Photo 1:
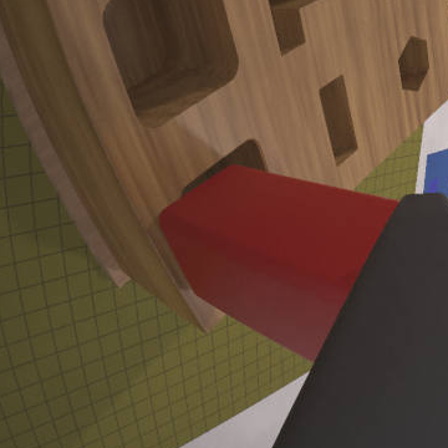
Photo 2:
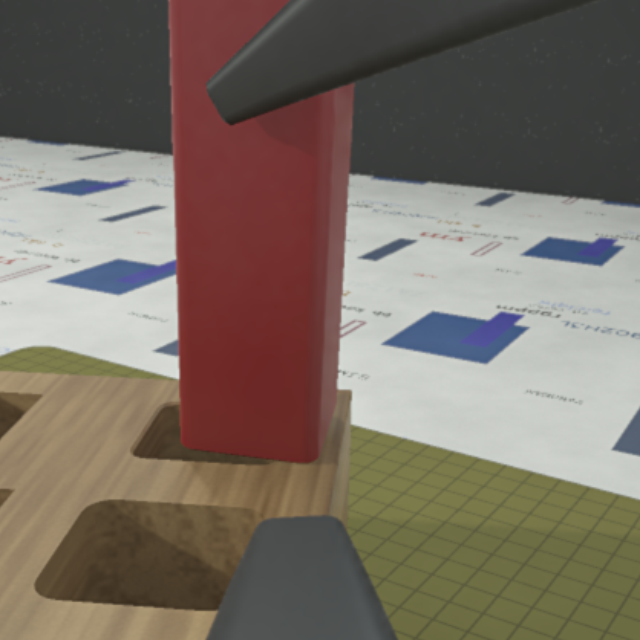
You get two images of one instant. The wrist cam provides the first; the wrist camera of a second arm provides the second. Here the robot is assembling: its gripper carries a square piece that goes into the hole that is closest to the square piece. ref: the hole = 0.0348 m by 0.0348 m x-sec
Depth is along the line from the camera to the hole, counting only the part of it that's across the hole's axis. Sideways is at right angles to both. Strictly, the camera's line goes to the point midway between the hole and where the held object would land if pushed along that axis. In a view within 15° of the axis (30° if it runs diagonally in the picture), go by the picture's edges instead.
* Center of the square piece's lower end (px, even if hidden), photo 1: [215, 231]
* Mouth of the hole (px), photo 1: [235, 206]
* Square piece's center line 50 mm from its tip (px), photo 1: [322, 273]
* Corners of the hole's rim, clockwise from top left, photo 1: [177, 194], [255, 135], [282, 215], [217, 275]
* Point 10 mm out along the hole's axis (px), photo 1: [254, 214]
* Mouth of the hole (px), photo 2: [215, 431]
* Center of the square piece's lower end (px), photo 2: [261, 423]
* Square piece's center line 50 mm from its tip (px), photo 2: [264, 233]
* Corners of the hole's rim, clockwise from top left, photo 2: [163, 401], [292, 408], [273, 465], [128, 456]
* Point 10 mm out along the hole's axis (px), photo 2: [214, 394]
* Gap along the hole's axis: 3 mm
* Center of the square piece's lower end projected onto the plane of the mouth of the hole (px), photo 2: [261, 432]
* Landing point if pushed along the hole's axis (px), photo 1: [211, 228]

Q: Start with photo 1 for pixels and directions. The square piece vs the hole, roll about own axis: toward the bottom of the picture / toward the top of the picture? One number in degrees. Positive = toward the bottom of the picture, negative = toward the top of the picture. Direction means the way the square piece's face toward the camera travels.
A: -4

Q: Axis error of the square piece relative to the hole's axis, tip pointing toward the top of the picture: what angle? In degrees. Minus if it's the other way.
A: -2

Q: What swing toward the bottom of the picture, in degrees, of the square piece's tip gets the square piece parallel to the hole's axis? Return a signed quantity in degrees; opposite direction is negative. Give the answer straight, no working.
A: -2

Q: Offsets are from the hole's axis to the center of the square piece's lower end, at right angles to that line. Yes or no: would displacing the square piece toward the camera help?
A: No

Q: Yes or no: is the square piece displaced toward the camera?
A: Yes

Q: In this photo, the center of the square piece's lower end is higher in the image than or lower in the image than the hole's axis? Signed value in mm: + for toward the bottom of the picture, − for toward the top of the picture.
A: 10

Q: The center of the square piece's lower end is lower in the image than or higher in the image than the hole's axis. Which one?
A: Lower

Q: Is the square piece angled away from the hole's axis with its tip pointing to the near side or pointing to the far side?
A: Far side

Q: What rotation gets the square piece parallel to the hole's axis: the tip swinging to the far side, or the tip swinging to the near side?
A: Near side

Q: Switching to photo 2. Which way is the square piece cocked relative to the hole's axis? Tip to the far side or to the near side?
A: Far side

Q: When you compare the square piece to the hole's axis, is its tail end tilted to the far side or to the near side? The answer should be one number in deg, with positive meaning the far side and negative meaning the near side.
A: -7

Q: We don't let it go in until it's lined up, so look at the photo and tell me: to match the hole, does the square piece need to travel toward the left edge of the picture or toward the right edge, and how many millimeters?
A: Toward the left edge, 12 mm

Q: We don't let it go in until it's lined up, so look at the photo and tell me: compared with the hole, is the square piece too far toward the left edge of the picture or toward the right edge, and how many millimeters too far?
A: Toward the right edge, 12 mm
